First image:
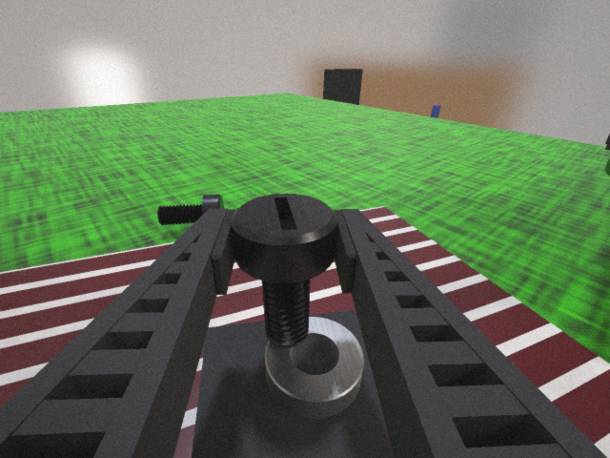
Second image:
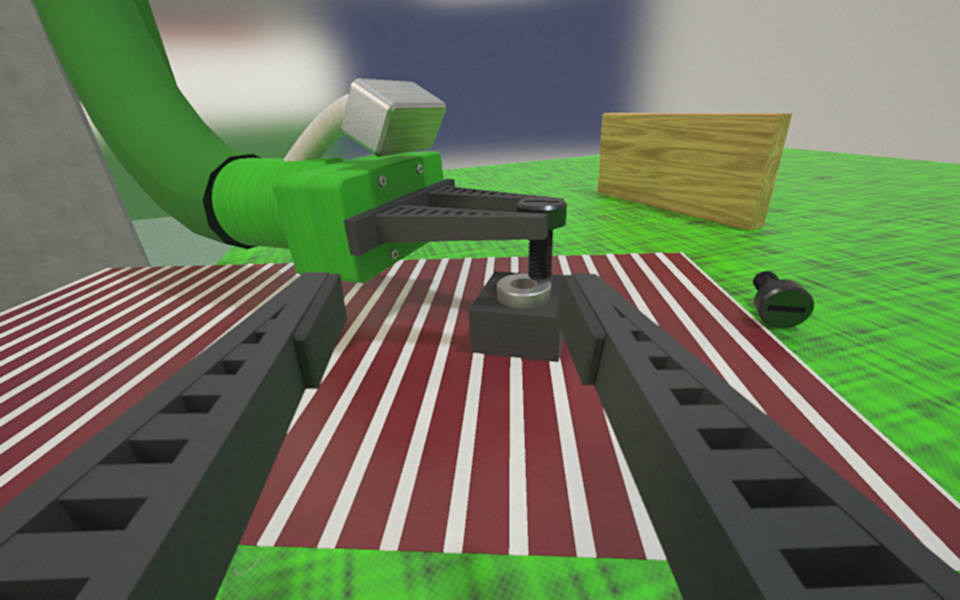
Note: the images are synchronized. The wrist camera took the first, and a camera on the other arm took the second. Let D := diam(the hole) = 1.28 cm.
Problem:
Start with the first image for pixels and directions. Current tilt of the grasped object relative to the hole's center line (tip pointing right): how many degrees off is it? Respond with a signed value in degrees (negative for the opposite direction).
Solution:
+1
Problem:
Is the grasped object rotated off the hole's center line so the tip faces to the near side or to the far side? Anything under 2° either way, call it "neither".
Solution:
neither
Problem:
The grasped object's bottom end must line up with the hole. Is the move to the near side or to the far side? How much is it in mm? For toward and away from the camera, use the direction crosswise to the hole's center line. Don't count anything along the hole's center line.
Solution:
5 mm to the near side
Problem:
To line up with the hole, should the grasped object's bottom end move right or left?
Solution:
right
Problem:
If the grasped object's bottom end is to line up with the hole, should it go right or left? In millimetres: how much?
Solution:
7 mm right
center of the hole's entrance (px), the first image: (314, 352)
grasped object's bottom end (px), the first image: (287, 330)
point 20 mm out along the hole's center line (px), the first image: (318, 293)
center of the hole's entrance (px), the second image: (523, 283)
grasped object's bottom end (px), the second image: (539, 276)
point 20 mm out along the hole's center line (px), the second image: (523, 243)
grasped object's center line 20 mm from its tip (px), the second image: (540, 235)
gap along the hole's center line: 2 mm
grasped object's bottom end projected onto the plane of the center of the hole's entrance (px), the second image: (539, 279)
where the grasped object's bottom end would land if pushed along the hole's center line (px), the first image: (287, 335)
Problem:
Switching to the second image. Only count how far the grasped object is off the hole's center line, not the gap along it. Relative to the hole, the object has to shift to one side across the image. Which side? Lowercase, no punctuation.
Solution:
left
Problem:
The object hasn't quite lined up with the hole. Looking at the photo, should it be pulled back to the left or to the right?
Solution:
It should be pulled back to the left.
